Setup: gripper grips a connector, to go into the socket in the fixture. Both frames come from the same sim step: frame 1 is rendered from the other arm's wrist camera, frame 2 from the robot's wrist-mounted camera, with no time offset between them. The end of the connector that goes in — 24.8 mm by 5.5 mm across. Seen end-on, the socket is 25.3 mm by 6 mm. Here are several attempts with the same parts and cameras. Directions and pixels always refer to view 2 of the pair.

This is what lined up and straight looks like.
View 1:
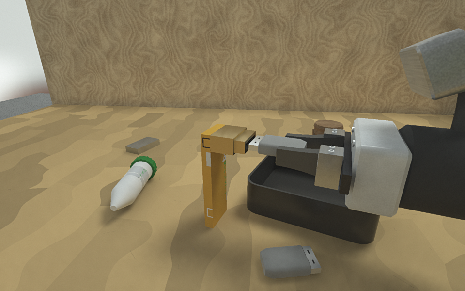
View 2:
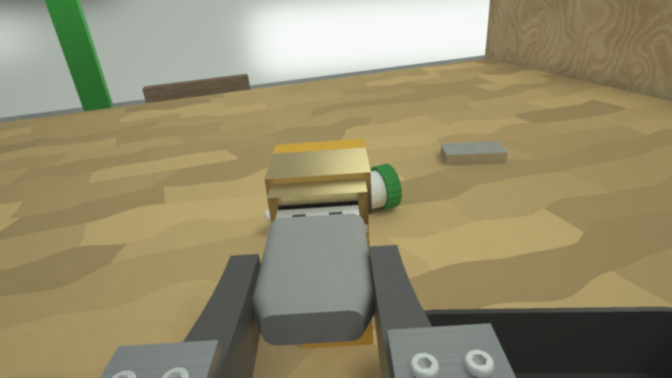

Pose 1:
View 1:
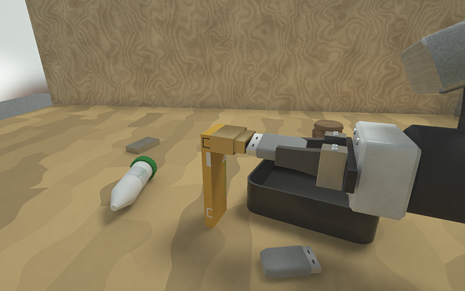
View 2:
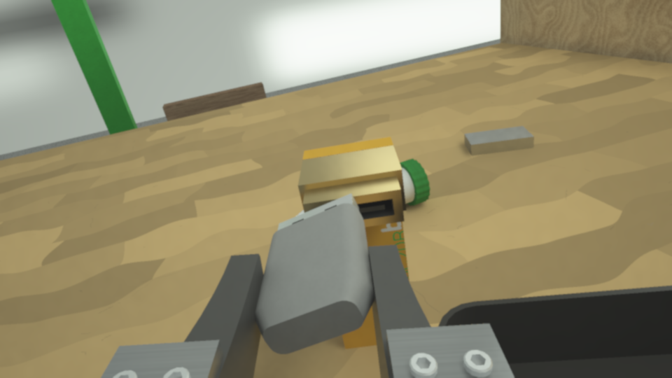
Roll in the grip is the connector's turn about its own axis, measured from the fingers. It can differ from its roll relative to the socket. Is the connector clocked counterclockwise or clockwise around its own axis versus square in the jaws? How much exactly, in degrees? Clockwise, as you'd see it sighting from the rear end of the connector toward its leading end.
21 degrees counterclockwise
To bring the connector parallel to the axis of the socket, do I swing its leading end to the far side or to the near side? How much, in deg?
0 degrees
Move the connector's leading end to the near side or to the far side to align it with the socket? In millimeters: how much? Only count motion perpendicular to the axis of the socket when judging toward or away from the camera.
1.3 mm to the far side
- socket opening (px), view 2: (354, 212)
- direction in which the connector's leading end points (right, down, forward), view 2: [-0.01, -0.45, 0.89]
